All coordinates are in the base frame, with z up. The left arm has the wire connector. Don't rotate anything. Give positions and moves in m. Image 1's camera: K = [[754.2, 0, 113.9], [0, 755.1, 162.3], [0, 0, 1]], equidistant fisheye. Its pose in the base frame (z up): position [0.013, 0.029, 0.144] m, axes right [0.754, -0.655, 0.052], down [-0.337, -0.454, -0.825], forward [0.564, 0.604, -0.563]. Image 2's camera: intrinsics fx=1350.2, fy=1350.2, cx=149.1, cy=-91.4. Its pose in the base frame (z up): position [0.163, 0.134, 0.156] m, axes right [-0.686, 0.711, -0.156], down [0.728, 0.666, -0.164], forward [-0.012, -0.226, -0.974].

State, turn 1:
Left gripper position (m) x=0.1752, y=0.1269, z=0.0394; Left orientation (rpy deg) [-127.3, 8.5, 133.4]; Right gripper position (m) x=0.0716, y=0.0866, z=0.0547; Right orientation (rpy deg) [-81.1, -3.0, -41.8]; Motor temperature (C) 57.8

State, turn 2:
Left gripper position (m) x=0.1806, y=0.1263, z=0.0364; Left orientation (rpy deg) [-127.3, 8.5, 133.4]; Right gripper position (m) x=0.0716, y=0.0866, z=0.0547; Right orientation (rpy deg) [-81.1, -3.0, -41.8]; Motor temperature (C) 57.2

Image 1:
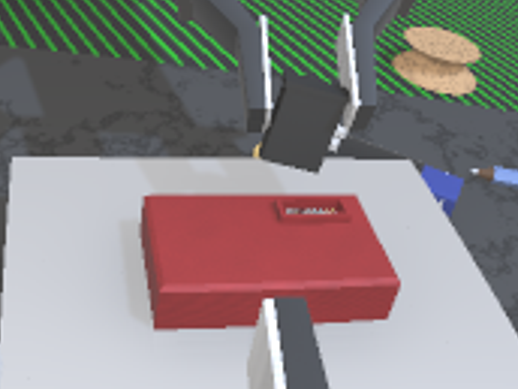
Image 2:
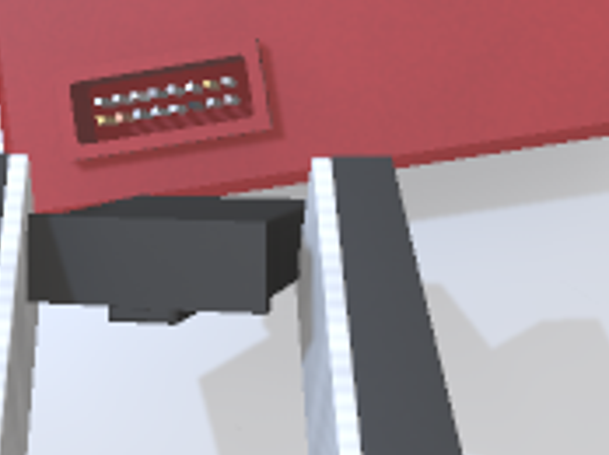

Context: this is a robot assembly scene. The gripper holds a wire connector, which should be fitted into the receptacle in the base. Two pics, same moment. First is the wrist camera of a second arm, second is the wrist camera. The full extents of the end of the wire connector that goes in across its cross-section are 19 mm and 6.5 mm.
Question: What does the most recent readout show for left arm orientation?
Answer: [-127.3, 8.5, 133.4]

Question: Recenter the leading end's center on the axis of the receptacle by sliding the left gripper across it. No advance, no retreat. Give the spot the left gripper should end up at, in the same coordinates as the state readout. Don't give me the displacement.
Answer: x=0.1765, y=0.1119, z=0.0364
